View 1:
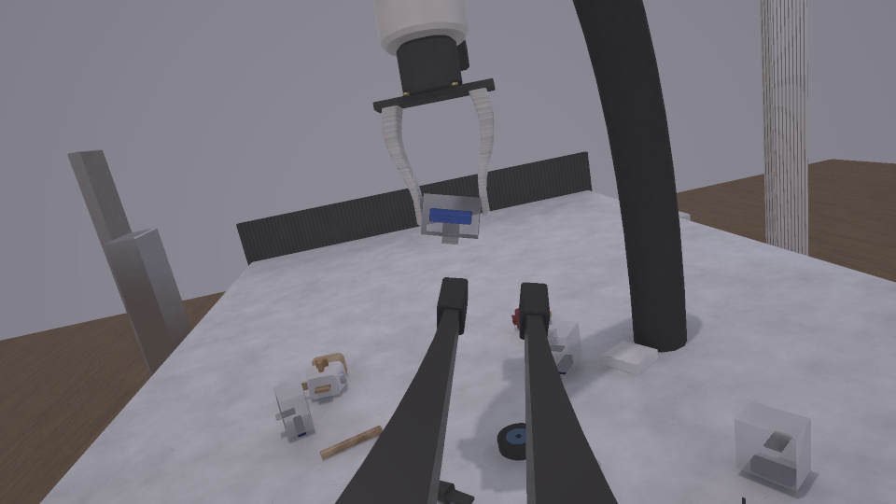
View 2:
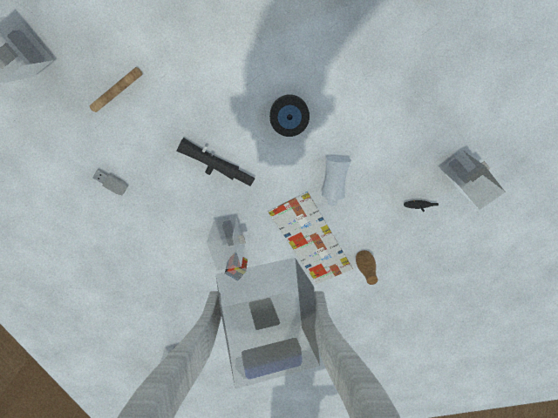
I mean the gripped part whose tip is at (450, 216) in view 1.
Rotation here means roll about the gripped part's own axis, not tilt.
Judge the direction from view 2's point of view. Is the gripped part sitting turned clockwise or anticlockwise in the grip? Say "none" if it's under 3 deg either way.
Anticlockwise
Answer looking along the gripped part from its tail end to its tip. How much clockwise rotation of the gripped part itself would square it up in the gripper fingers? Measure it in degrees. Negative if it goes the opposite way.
14
